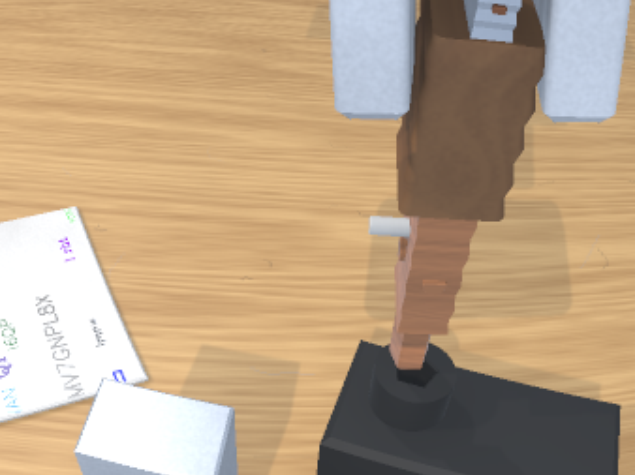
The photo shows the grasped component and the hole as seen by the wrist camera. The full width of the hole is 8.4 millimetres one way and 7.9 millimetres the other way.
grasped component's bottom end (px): (408, 356)
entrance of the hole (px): (415, 369)
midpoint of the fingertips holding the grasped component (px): (473, 88)
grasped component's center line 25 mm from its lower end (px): (424, 279)
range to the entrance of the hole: 15.5 cm
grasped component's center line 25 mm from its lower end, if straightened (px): (428, 271)
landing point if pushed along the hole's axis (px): (407, 360)
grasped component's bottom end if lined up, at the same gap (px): (416, 365)
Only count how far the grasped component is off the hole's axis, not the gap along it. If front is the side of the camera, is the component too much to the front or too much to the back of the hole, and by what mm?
Too much to the back, 2.0 mm.
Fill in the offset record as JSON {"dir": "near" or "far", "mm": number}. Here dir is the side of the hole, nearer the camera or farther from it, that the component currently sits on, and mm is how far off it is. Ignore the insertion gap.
{"dir": "far", "mm": 2.0}
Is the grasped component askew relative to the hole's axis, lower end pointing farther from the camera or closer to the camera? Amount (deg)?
5° farther
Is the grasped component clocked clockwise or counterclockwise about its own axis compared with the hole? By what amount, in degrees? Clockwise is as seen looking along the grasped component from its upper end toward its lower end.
16° counterclockwise
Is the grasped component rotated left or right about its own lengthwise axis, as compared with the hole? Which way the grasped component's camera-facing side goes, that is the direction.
right
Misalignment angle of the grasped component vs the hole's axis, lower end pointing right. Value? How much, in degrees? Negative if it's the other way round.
1
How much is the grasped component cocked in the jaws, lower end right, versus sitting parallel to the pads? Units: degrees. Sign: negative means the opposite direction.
-8
